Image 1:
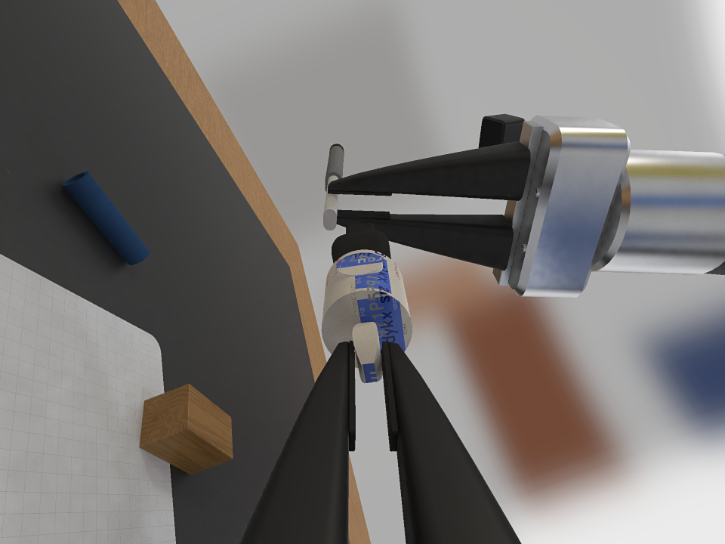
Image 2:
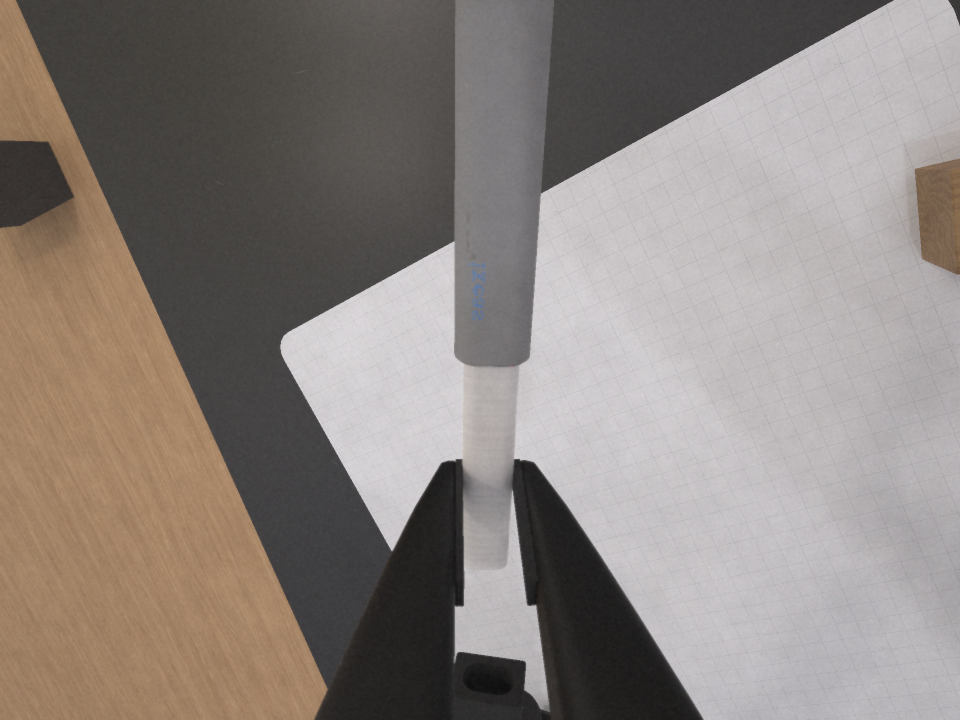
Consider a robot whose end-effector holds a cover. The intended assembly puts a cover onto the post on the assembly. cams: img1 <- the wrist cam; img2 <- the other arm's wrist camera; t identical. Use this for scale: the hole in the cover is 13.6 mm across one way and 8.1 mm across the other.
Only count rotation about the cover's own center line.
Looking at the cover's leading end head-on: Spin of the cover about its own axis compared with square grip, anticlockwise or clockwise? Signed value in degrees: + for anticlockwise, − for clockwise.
-10

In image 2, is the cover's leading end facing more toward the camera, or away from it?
toward
